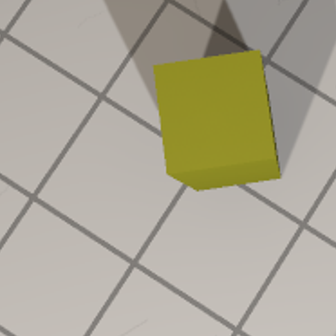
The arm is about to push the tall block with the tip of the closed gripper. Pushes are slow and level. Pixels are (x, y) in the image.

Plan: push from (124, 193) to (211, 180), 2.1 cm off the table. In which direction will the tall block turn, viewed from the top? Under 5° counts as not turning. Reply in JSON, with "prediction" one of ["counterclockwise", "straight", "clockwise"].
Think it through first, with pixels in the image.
In the image, it goes mostly right.
The center of mass is at (224, 128). Projected to the push's height, it's at (228, 134).
The push's line passes below the center of mass.
Pushing right, below the center of mass, turns it counterclockwise.
Answer: {"prediction": "counterclockwise"}
